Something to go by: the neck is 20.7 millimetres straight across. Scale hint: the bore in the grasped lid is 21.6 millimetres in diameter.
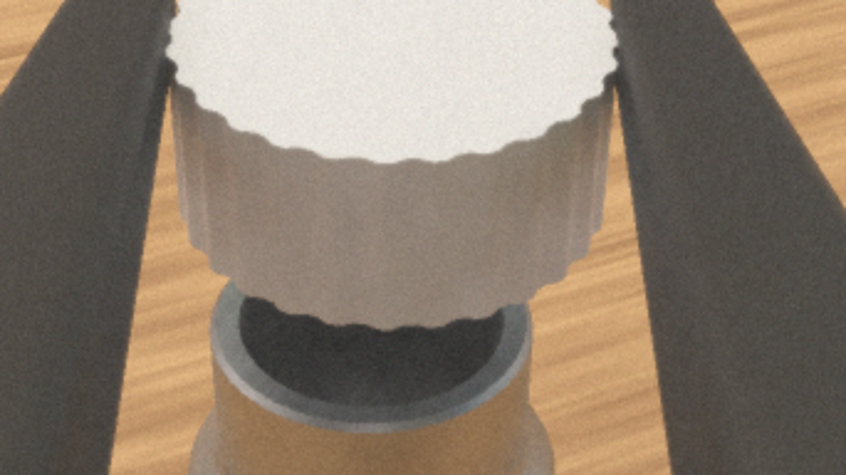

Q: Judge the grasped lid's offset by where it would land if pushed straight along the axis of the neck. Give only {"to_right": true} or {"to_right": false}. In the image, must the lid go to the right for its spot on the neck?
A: {"to_right": false}
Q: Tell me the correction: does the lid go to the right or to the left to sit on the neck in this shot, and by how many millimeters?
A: To the left, 1 millimeter
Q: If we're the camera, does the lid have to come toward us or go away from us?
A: toward us
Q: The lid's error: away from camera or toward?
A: Away from the camera.
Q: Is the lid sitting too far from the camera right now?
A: Yes
